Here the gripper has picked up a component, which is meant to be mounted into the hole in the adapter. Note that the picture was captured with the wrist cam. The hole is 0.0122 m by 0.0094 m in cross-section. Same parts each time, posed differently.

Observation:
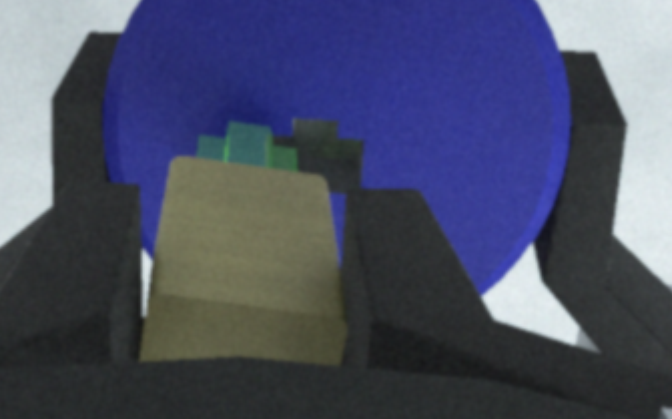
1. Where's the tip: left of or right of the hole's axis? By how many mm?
8.3 mm left
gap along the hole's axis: 4.6 mm

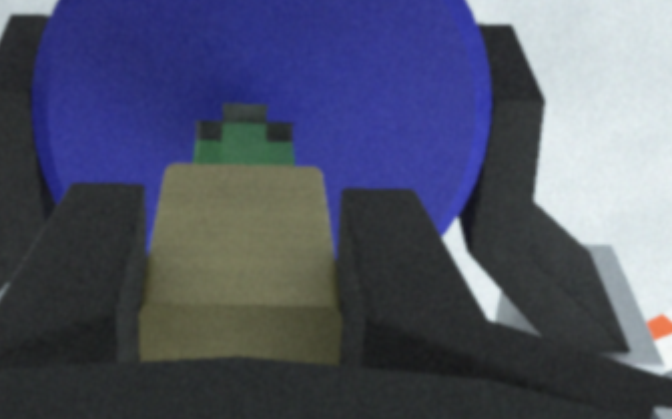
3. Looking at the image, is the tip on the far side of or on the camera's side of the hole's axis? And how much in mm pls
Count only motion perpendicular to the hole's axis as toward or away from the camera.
0.0 mm
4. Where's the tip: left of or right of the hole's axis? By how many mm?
0.0 mm
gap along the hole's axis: 6.6 mm

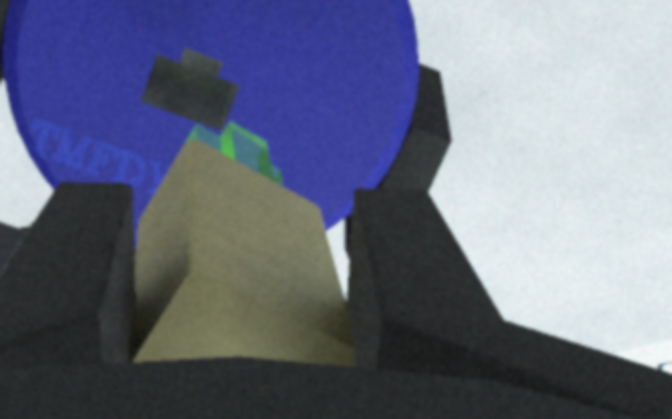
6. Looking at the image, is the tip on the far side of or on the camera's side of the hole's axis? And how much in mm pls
1.5 mm to the far side
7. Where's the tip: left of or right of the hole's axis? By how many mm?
5.6 mm right
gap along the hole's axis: 23.5 mm

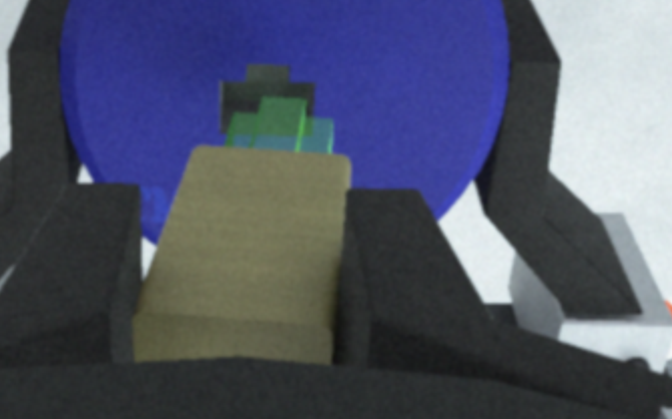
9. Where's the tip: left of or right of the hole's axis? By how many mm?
1.7 mm right
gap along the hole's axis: 12.4 mm

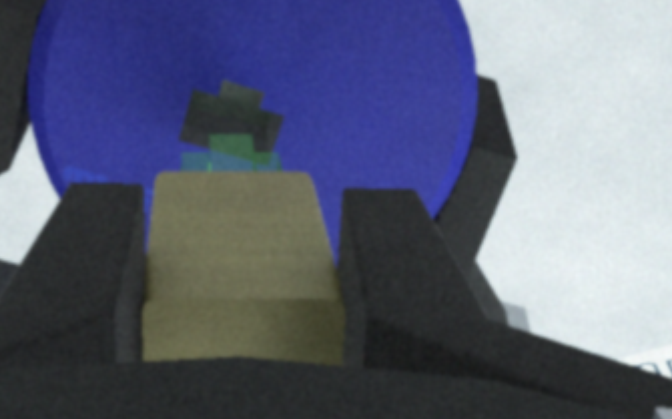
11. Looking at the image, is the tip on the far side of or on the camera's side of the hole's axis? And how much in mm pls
2.8 mm to the far side
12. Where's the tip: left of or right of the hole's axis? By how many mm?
0.2 mm right
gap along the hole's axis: 10.4 mm

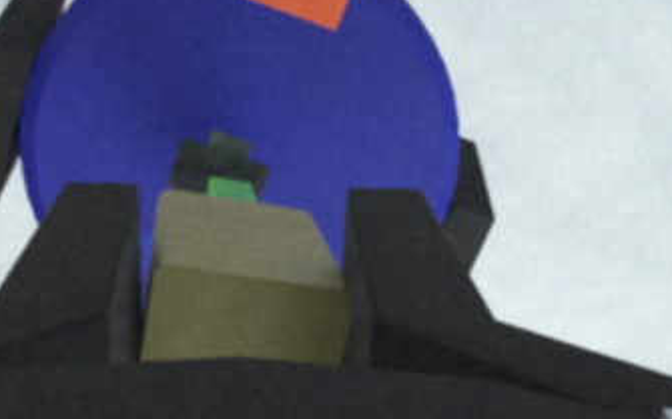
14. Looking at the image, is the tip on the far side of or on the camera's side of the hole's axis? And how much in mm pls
2.4 mm to the far side
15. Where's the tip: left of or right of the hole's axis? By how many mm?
0.9 mm right
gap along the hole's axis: 10.5 mm

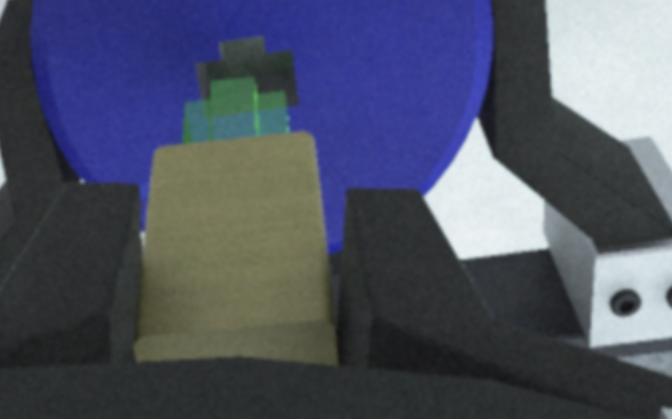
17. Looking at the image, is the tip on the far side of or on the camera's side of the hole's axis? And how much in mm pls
1.4 mm to the far side
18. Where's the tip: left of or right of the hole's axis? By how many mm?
1.0 mm left
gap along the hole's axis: 10.4 mm
